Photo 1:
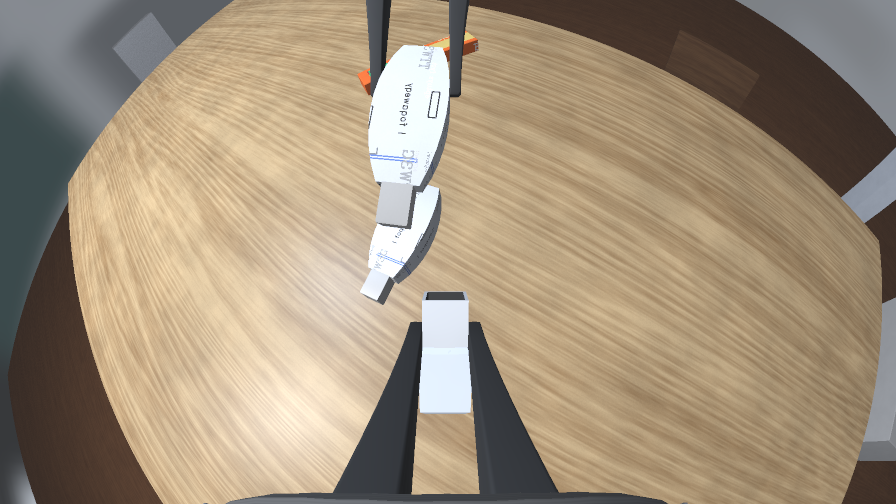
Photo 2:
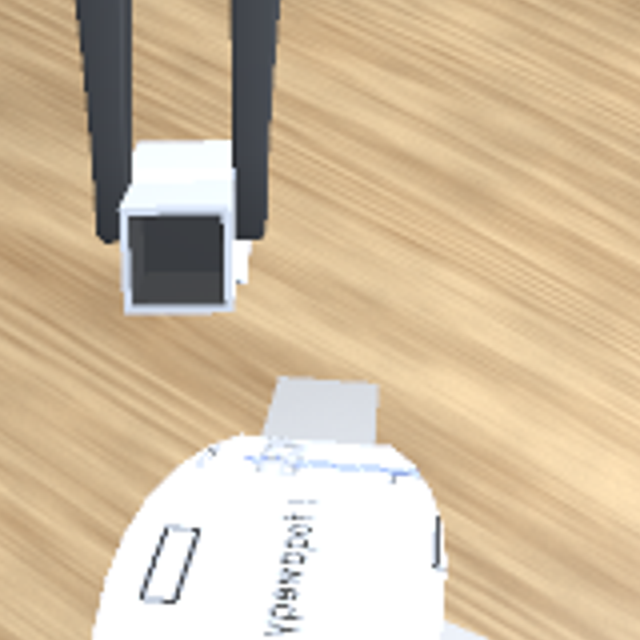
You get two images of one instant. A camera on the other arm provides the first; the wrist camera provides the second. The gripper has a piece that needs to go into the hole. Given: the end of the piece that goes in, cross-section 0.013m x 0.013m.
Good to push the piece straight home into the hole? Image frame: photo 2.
Not yet. Tilt the piece's rear end 7° right and 7° towards the camera, pivoting on its tip. Roll it 2° counterclockwise, as seen from its rear end. Shift the piece 23 mm left and 13 mm towards the camera. Then guide it straight in.
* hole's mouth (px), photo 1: (445, 295)
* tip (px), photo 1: (393, 226)
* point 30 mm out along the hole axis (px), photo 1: (445, 214)
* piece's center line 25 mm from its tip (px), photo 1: (402, 168)
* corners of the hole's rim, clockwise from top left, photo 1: (428, 292), (462, 292), (463, 299), (426, 299)
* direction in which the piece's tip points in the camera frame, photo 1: [-0.13, 0.99, -0.04]
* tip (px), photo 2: (327, 421)
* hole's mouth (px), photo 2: (176, 260)
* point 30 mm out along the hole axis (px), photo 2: (159, 324)
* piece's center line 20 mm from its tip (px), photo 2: (310, 501)
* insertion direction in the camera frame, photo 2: [0.01, -0.36, 0.93]
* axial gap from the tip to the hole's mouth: 26 mm
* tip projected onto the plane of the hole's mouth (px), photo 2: (321, 355)
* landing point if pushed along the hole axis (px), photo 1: (394, 287)
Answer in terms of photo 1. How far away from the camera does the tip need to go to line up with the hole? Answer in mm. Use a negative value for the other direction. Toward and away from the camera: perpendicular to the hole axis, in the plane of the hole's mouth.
-17
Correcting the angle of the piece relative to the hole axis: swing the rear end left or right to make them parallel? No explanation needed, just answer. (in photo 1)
left
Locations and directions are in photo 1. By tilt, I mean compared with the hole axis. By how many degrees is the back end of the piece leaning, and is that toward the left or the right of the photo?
8°, toward the right.
